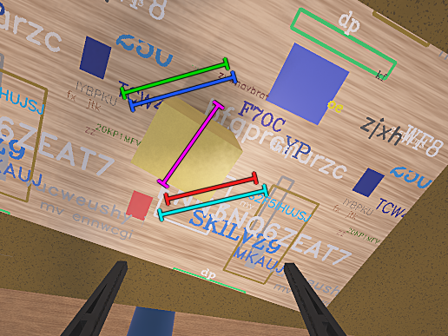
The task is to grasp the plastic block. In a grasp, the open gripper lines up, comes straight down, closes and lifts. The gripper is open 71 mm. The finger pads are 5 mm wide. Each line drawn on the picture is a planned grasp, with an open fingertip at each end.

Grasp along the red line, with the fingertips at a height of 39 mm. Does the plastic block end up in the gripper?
No
